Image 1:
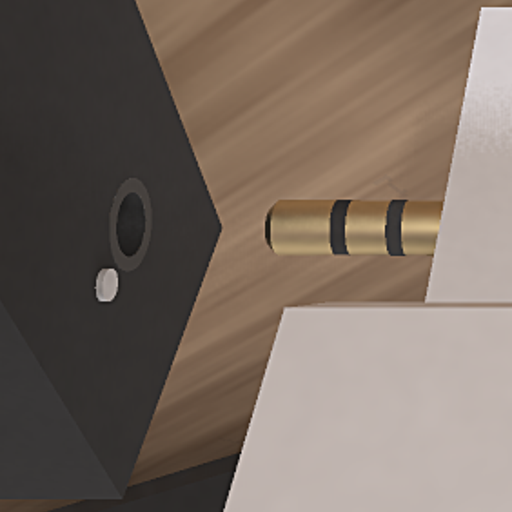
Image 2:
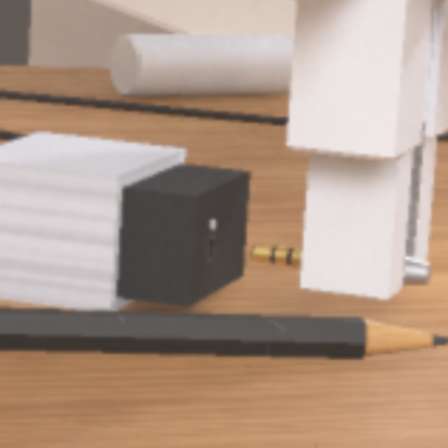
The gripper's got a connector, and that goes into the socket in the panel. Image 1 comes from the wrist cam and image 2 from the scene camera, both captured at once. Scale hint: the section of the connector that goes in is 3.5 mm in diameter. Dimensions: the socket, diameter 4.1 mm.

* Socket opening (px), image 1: (130, 224)
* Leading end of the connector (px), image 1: (271, 227)
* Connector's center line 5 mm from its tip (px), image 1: (349, 227)
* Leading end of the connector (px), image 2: (252, 252)
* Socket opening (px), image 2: (210, 248)
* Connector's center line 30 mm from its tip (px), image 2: (394, 270)
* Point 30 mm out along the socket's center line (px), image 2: (351, 265)
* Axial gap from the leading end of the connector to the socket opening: 9.1 mm
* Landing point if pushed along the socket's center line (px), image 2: (210, 247)
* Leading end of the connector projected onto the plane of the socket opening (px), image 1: (129, 226)

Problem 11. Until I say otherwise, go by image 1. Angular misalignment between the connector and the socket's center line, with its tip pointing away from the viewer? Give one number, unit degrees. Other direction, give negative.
0

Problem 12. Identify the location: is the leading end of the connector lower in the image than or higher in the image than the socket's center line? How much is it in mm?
Lower, 0.2 mm

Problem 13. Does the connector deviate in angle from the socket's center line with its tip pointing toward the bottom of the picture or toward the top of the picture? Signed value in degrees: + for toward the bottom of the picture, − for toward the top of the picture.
0

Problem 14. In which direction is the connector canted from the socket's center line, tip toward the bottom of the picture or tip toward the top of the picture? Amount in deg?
0 degrees
